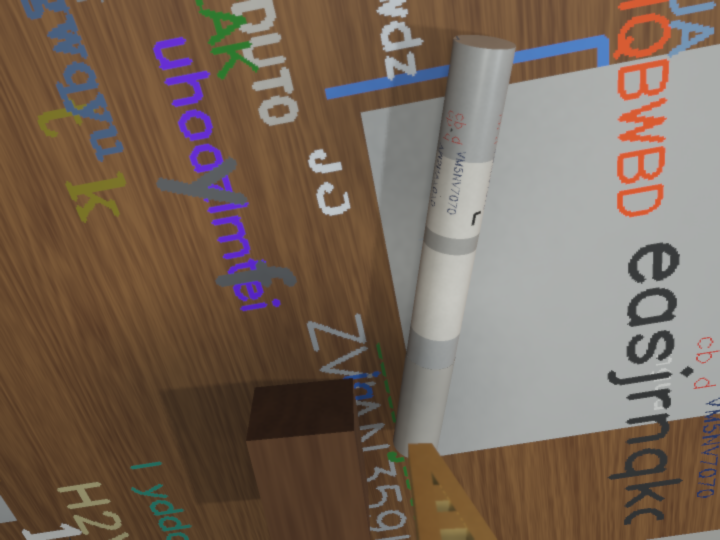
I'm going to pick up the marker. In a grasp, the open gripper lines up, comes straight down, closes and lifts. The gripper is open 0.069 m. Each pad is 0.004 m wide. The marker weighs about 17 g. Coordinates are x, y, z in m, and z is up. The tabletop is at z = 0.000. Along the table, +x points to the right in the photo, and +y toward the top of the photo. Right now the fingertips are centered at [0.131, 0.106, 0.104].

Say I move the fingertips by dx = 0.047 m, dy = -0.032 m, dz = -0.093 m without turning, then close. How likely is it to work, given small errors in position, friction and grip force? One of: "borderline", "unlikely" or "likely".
borderline
